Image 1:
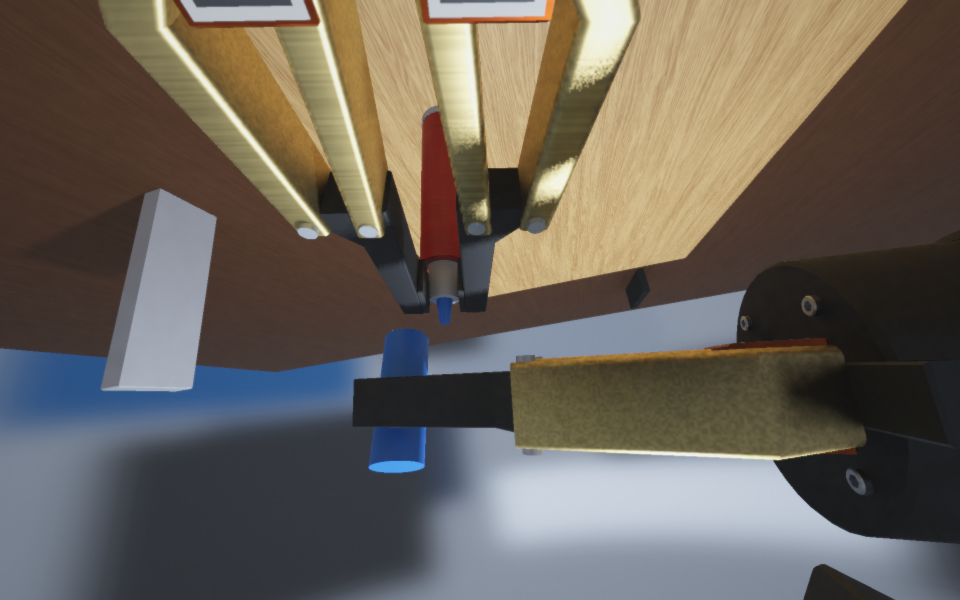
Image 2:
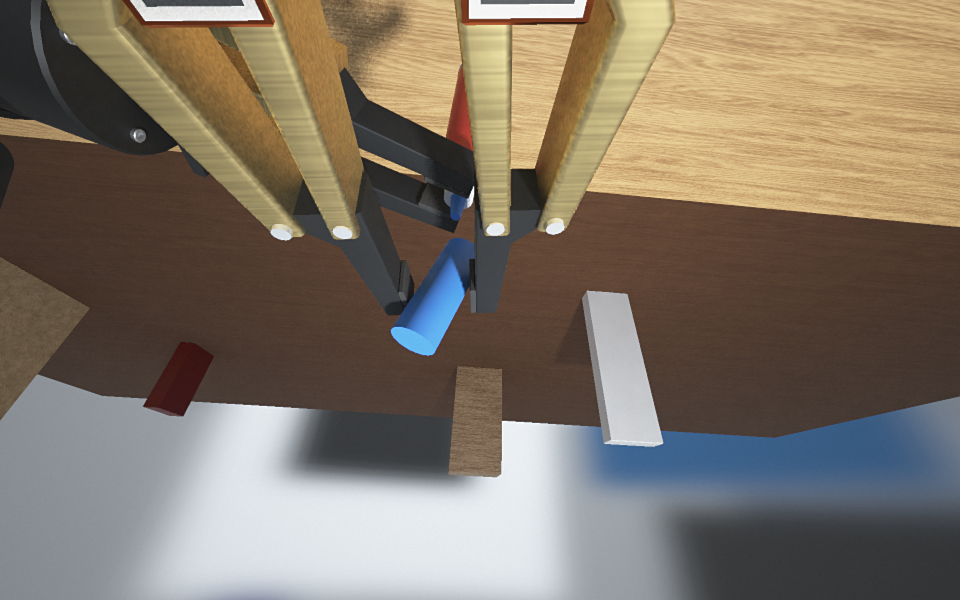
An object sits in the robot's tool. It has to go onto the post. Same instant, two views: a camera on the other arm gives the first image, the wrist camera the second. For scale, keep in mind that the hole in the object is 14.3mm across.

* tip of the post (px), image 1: (444, 323)
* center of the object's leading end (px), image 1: (407, 339)
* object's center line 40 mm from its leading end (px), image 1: (399, 440)
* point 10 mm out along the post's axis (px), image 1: (445, 348)
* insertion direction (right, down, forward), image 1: [-0.05, -0.95, 0.32]
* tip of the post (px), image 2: (455, 216)
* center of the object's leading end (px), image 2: (464, 252)
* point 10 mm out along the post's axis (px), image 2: (452, 236)
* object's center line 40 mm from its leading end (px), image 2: (423, 323)
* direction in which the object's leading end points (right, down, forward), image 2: [0.37, -0.75, 0.55]
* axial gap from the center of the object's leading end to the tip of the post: 3.8 mm
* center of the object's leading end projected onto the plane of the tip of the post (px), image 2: (465, 246)
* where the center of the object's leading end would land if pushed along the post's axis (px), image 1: (407, 330)
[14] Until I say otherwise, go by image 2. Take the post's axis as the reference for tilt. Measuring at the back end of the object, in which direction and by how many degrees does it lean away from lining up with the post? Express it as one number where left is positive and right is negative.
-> +18°
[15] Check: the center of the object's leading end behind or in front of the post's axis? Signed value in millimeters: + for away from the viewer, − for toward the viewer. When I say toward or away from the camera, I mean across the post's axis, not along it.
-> 17.9
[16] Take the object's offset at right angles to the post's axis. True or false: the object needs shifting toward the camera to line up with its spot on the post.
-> True
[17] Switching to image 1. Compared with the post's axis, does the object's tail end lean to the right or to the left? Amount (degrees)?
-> left, 2 degrees
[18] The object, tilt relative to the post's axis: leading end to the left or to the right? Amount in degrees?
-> right, 2 degrees
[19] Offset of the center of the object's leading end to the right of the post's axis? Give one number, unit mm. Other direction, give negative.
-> -15.0
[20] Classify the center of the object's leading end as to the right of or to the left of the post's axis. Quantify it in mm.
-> left, 15.0 mm
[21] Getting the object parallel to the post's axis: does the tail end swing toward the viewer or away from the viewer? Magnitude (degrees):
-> away, 19 degrees
